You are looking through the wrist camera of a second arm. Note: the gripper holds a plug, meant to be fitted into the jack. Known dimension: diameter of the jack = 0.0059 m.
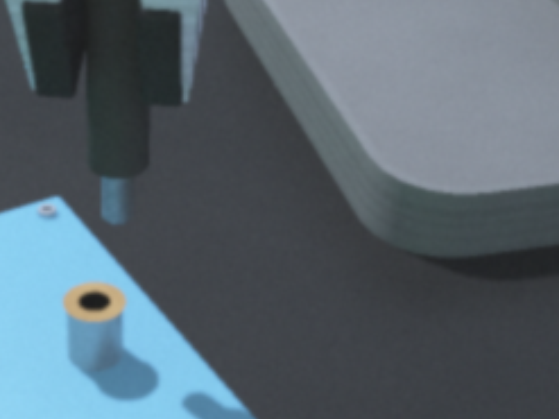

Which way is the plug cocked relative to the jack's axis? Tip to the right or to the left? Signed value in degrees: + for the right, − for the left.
0.0
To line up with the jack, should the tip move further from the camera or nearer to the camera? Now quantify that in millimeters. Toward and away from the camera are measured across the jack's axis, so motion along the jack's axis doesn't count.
Nearer, 3.5 mm
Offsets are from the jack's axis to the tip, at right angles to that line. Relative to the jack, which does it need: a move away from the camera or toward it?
toward
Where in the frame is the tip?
[118, 218]
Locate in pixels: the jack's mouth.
[94, 301]
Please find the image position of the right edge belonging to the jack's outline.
[110, 301]
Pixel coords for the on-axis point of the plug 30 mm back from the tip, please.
[118, 55]
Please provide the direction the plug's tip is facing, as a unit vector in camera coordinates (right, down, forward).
[0.03, 0.72, 0.69]
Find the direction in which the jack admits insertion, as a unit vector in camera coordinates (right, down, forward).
[0.03, 0.72, 0.69]
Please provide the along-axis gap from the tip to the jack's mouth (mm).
15.3 mm
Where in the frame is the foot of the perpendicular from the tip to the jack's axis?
[93, 230]
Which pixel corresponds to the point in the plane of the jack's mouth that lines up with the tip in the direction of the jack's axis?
[117, 289]
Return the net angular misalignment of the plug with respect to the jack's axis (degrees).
0.0°
